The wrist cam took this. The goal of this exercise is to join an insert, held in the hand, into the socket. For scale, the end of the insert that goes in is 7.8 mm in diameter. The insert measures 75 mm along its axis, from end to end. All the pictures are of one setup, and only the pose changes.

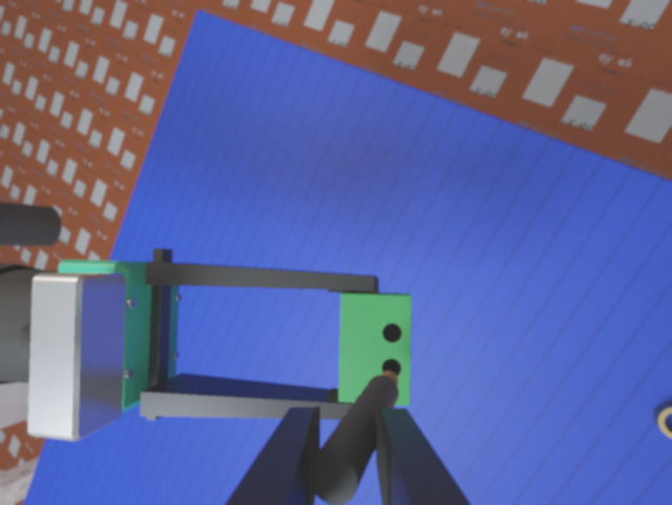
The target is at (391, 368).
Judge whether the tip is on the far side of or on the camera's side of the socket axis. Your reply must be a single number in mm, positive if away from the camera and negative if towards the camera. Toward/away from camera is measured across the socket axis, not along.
1

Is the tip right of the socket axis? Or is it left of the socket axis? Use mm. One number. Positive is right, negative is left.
-2

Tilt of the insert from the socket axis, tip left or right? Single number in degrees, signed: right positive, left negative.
12
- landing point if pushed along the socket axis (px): (388, 370)
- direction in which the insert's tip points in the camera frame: [0.31, 0.03, 0.95]

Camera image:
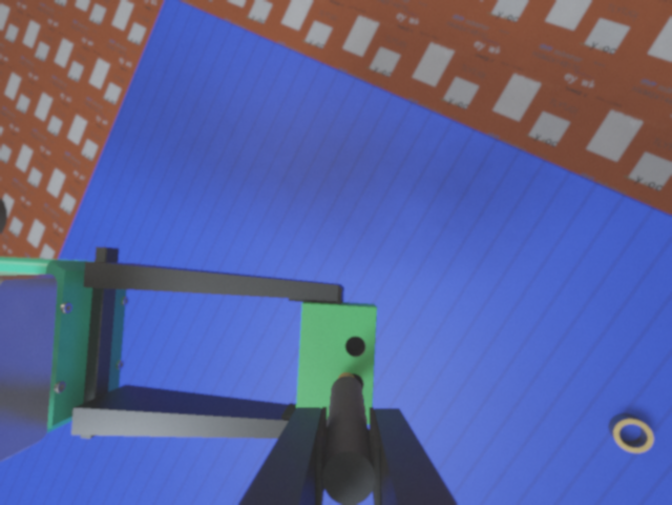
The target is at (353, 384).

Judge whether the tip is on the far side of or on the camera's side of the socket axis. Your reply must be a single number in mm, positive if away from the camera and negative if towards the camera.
-2

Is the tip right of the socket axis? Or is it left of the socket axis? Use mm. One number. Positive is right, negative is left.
-3

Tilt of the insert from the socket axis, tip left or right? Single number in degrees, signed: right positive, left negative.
0

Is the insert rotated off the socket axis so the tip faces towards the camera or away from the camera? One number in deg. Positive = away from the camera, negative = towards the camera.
0
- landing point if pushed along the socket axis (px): (346, 380)
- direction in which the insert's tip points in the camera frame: [0.02, 0.05, 1.00]

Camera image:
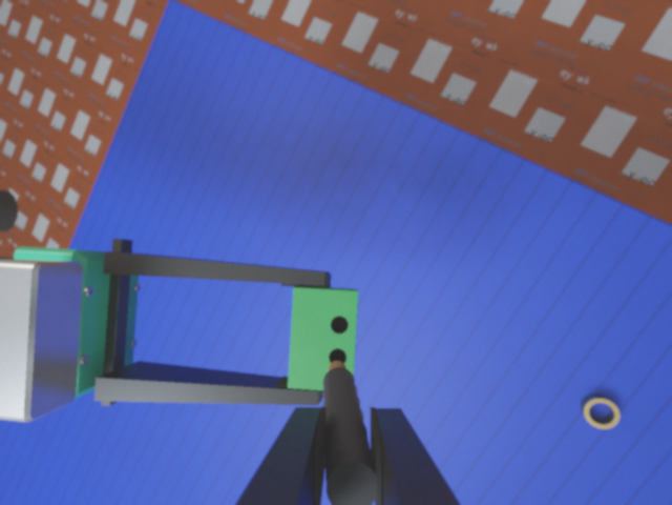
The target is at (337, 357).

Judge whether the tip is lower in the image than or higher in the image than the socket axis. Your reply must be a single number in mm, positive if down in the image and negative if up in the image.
-1

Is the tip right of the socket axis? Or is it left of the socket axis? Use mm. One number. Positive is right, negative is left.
0

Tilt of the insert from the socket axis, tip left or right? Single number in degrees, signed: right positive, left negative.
-4

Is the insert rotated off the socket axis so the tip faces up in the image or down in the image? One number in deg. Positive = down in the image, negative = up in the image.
-4
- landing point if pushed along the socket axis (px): (338, 354)
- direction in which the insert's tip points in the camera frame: [-0.04, -0.04, 1.00]

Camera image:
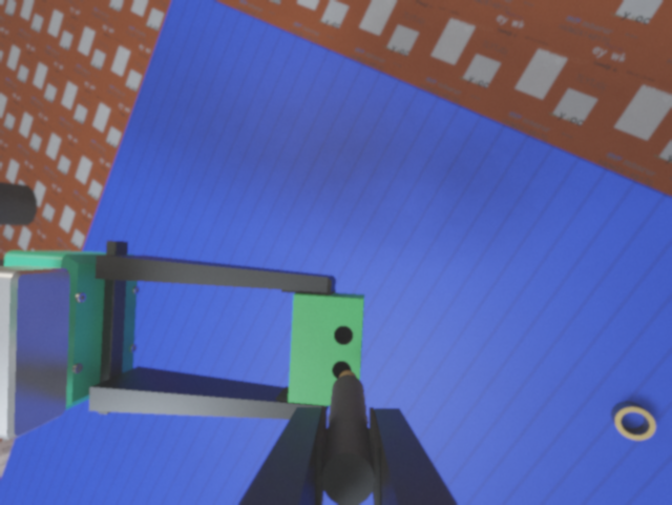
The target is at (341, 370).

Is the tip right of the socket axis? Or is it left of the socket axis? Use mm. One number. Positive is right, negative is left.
3

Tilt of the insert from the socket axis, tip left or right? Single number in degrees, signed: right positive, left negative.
-3

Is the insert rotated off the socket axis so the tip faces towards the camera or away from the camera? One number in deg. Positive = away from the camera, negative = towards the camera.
3
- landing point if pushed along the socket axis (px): (349, 371)
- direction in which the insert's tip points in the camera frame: [0.03, 0.04, 1.00]

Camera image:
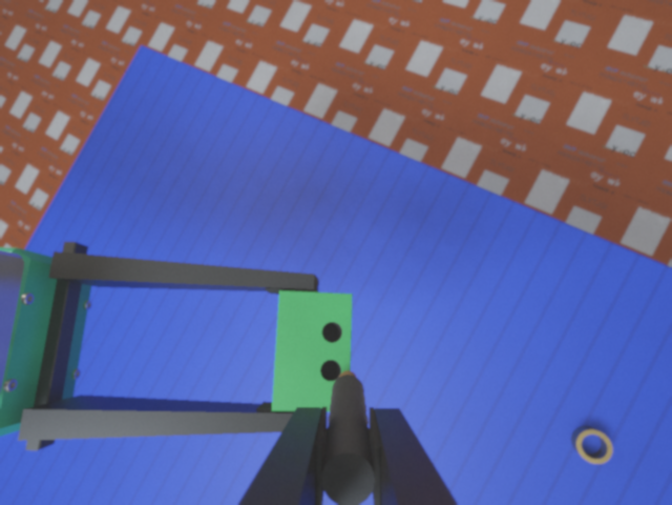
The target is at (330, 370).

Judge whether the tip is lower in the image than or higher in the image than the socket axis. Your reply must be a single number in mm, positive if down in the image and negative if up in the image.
4

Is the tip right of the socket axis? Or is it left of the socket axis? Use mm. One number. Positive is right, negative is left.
7

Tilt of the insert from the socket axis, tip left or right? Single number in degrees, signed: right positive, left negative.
6

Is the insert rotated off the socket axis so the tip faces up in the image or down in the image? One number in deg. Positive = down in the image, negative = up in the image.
-9
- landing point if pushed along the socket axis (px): (347, 379)
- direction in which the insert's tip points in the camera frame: [0.03, 0.04, 1.00]

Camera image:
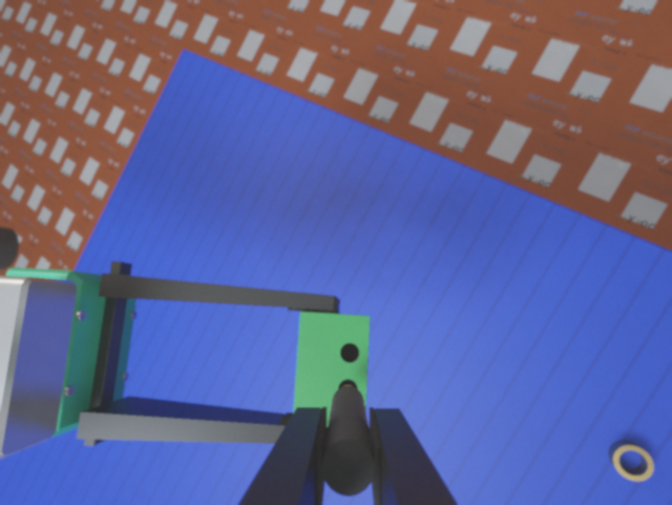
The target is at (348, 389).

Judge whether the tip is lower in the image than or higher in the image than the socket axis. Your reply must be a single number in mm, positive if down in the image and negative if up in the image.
0

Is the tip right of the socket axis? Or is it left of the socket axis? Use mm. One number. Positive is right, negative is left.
0

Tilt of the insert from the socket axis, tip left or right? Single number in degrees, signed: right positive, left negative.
0

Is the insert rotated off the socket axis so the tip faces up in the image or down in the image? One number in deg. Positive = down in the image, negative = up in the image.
0
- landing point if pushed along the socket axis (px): (348, 389)
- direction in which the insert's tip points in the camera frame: [0.03, 0.15, 0.99]
